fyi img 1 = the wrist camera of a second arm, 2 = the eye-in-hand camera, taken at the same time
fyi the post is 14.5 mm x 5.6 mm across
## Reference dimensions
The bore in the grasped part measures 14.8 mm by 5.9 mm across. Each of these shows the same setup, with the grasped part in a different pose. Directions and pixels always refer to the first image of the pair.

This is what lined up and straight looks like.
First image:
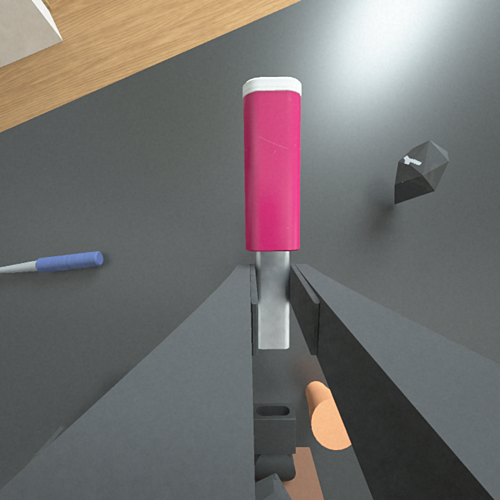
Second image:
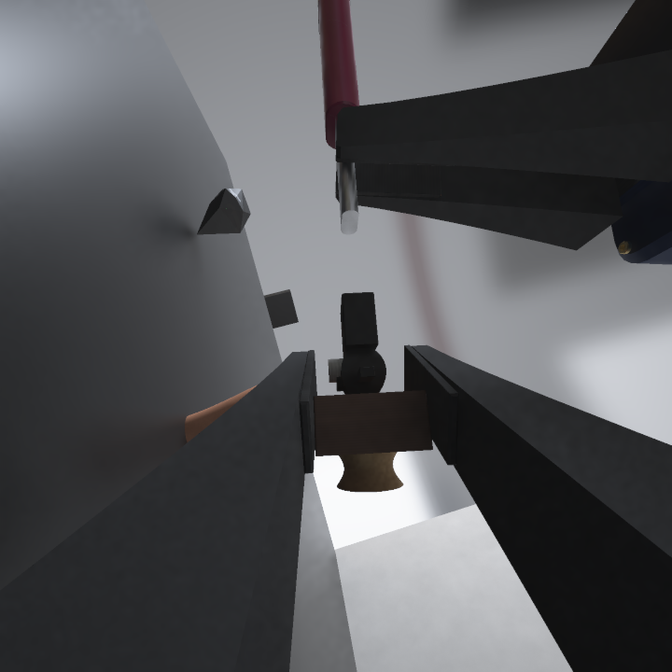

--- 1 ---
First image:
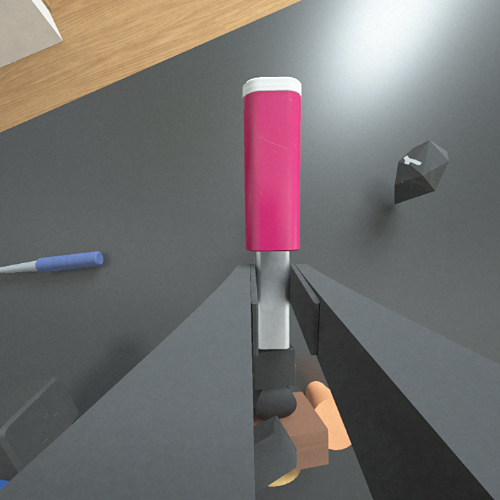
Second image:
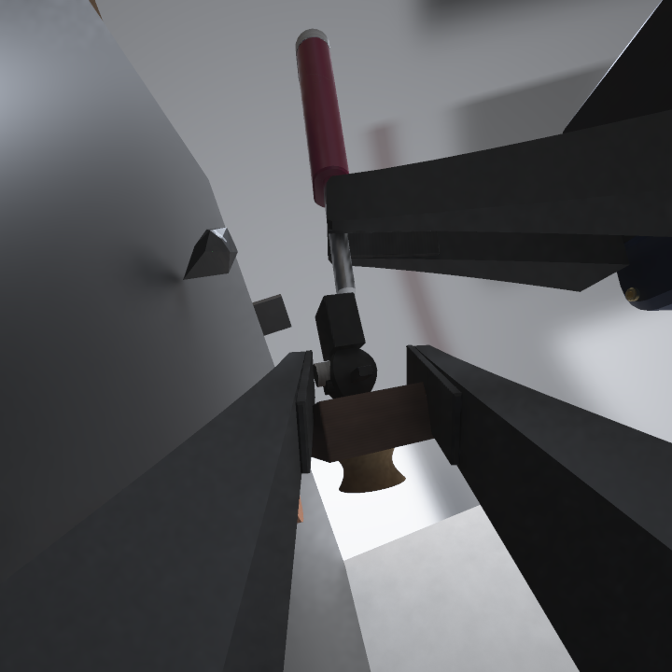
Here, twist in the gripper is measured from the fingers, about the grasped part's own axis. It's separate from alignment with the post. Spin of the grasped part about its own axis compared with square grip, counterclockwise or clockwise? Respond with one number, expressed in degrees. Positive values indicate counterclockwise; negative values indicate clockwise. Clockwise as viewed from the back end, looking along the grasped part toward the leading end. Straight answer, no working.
-11

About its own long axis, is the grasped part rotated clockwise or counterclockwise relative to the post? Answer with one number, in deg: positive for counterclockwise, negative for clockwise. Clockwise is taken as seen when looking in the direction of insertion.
-11
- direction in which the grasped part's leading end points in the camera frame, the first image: [-0.02, -1.00, -0.03]

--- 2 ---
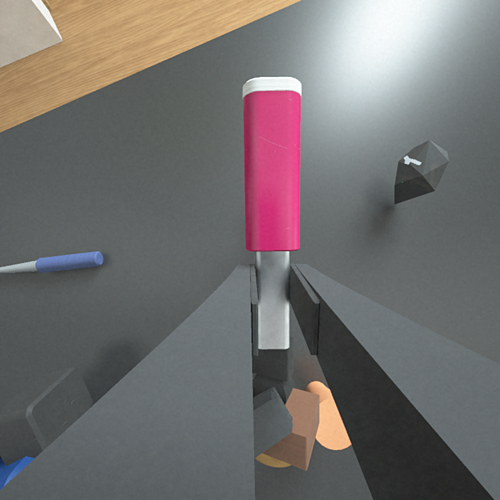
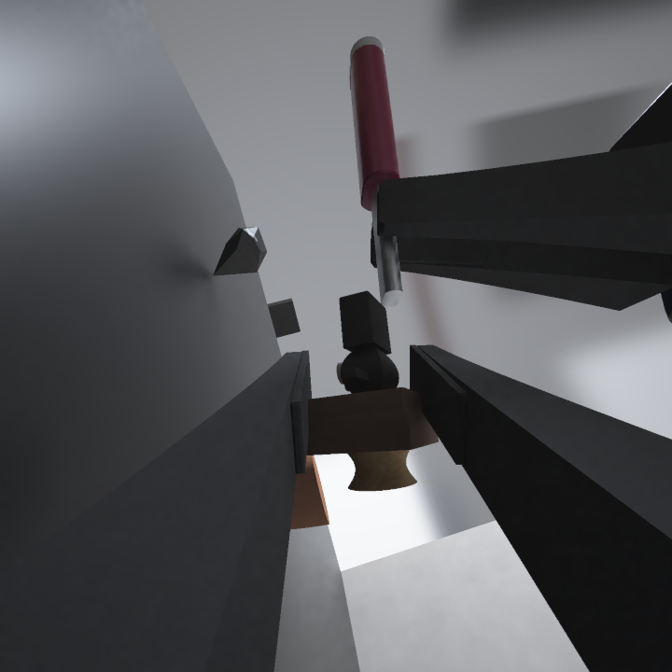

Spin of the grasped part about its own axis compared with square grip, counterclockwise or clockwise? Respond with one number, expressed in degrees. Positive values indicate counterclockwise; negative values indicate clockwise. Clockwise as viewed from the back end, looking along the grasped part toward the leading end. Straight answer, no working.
25

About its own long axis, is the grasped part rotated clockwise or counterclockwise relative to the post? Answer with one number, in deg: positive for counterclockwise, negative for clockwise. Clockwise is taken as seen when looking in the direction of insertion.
25
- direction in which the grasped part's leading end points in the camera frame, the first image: [-0.01, -1.00, -0.08]
